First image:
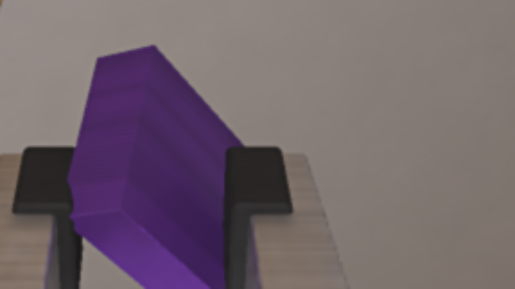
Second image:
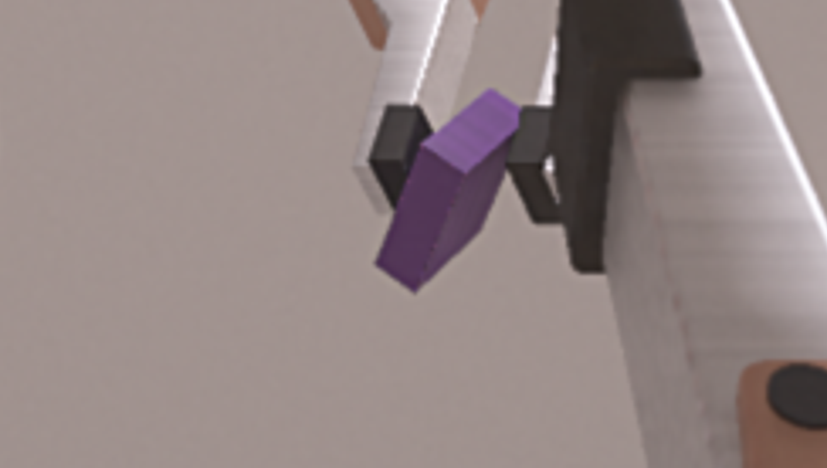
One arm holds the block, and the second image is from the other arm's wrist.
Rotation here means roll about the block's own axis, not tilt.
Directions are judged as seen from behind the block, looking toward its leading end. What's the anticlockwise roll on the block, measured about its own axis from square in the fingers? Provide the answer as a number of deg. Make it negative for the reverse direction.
31
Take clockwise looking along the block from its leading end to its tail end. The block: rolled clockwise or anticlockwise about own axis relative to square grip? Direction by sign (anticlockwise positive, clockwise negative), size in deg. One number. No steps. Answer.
-31
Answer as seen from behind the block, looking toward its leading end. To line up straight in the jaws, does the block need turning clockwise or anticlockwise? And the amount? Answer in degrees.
clockwise, 31°
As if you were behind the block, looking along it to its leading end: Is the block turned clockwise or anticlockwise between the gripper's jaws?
anticlockwise
